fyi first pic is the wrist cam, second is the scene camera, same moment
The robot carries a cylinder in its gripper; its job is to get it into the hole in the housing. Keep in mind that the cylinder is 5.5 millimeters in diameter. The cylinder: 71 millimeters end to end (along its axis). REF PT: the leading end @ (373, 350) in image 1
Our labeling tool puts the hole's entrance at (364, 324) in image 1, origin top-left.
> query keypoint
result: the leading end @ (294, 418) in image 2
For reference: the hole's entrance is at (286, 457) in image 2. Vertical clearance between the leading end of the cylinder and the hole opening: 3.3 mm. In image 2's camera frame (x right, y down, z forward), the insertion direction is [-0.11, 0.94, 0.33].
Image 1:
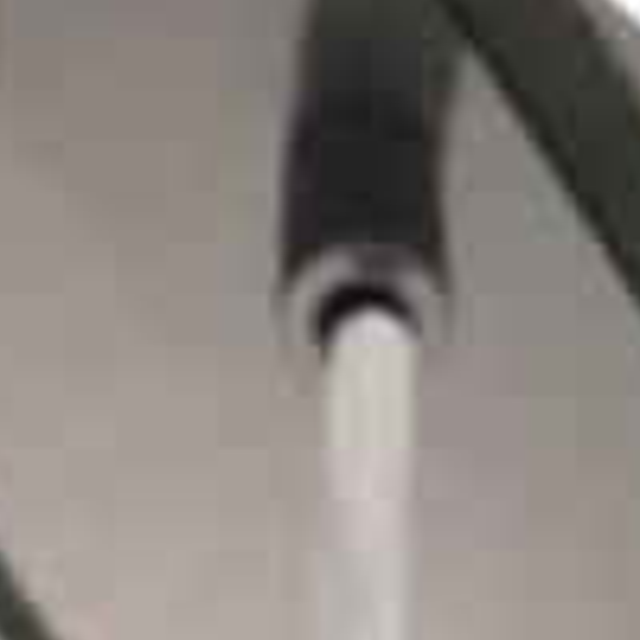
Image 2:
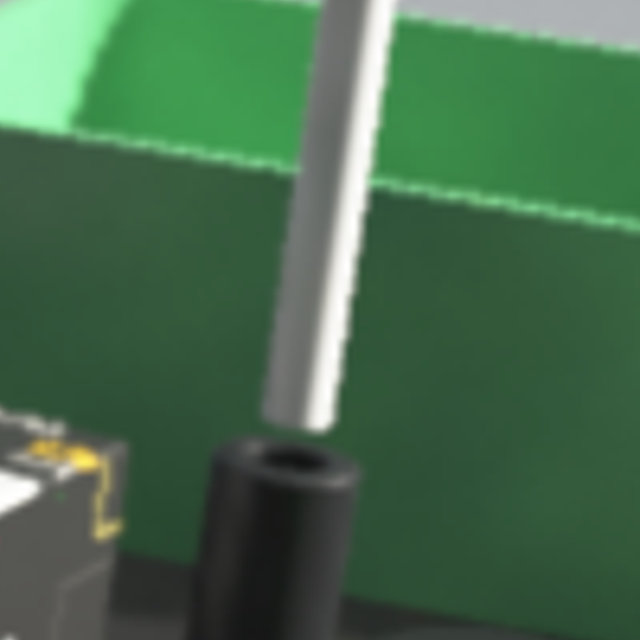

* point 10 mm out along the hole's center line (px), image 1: (365, 390)
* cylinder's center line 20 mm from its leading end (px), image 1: (364, 485)
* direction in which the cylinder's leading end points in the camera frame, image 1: [0.04, -0.45, 0.89]
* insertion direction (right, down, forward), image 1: [0.00, -0.48, 0.88]
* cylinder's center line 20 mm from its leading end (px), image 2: (329, 185)
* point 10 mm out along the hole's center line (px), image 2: (305, 342)
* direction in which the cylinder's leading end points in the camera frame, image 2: [-0.09, 0.93, 0.37]
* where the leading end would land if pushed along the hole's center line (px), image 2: (288, 455)
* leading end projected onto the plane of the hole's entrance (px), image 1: (372, 329)
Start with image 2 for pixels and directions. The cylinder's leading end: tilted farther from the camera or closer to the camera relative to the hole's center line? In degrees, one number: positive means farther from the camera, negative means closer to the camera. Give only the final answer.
+2
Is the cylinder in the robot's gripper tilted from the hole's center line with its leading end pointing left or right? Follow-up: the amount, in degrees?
1° right
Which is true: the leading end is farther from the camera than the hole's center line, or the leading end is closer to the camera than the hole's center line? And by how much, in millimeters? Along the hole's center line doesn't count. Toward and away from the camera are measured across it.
0.7 mm farther
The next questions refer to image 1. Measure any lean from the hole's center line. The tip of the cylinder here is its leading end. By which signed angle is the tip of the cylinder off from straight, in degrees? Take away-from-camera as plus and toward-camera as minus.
+2°
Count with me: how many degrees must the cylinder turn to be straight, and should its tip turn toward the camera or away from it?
2 degrees, toward the camera.
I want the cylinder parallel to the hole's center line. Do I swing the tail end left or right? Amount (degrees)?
2° right
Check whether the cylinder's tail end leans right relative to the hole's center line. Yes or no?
no
